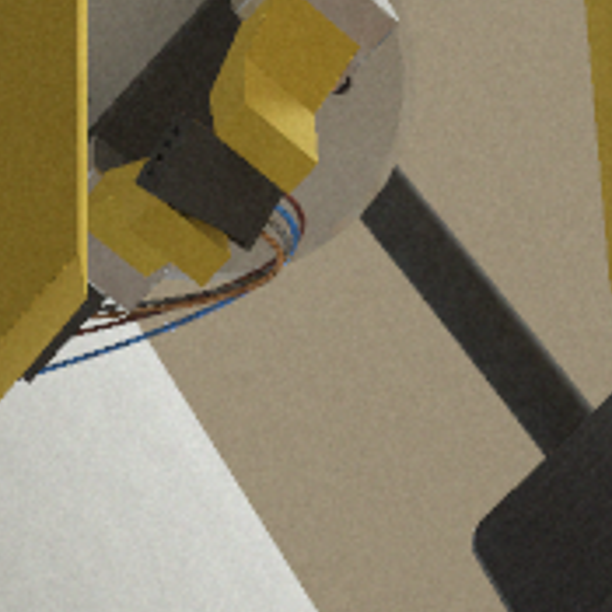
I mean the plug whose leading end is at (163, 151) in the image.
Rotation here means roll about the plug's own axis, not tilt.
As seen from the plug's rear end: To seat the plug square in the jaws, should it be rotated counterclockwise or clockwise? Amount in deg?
Counterclockwise, 17 degrees

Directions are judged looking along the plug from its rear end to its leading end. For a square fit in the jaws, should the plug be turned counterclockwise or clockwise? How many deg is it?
Counterclockwise, 17 degrees

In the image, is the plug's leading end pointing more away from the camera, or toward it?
Toward
